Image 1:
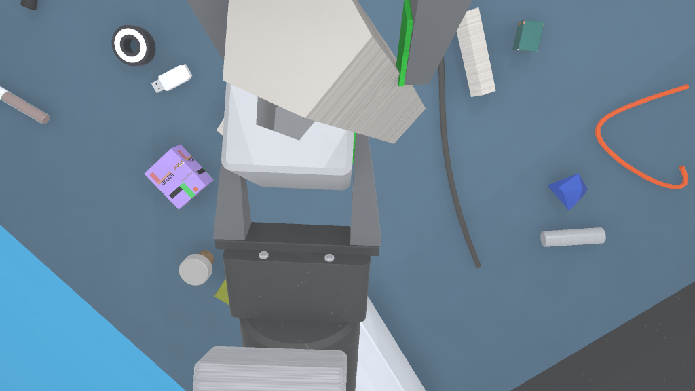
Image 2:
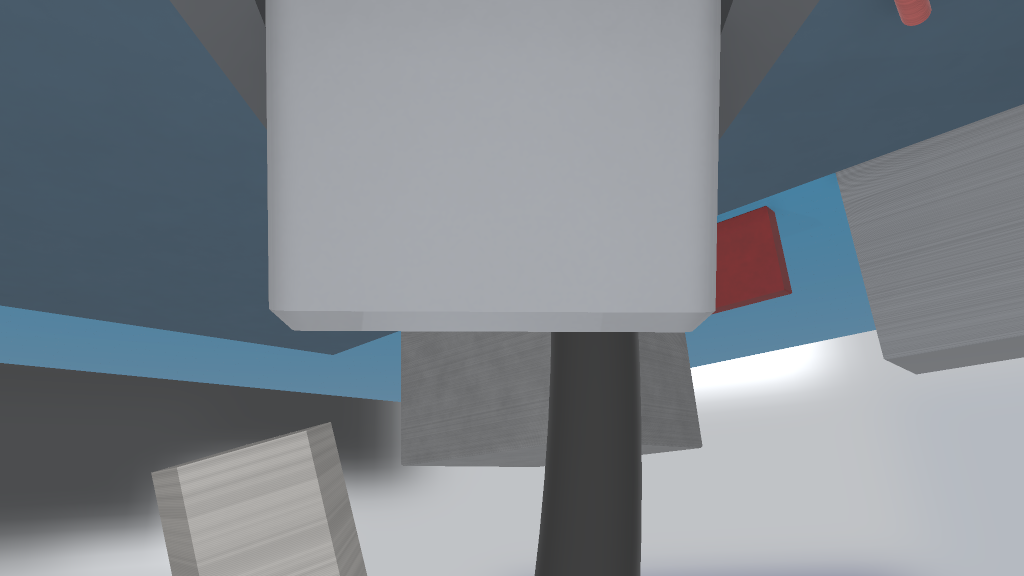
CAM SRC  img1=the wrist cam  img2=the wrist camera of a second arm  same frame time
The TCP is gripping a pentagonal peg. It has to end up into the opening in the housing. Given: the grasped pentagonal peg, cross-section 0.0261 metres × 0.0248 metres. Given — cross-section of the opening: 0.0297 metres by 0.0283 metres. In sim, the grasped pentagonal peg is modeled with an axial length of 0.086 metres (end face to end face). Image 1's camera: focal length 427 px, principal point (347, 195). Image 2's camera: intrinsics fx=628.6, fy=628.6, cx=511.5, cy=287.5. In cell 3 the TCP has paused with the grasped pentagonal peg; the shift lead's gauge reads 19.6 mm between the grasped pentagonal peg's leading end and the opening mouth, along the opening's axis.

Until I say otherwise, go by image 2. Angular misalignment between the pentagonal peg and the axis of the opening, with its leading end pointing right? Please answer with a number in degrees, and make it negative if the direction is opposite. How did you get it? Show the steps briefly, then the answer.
Leading end at (245, 446)
10 mm back along its center line: (260, 513)
If it were straight, that would be at (246, 512)
The difference has a component of 16.6 px right
At about 7.2 px/mm, that's 16.6 / 7.2 = 2.3 mm
Its back end leans asin(2.3 / 10) = 13° that way, so its leading end points left
So: -13
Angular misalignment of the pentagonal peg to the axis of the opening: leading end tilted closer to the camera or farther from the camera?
Farther
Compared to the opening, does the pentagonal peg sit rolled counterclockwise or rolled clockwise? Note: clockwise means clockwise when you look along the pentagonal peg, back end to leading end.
Clockwise
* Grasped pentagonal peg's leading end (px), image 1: (386, 105)
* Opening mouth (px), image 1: (289, 103)
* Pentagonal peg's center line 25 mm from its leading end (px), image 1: (371, 94)
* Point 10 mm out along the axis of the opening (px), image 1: (285, 95)
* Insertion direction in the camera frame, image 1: [-0.01, 0.08, 1.00]
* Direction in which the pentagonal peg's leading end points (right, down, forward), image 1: [0.27, -0.07, 0.96]
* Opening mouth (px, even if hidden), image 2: (496, 313)
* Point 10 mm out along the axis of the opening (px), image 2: (496, 377)
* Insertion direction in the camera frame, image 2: [0.00, -1.00, -0.04]
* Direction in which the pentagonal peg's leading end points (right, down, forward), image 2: [-0.27, -0.96, 0.11]
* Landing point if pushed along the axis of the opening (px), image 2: (243, 315)
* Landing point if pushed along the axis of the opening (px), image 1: (381, 119)
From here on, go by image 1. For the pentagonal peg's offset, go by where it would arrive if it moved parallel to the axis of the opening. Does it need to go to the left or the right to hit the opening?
left
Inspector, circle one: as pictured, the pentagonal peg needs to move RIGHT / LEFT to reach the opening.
Left
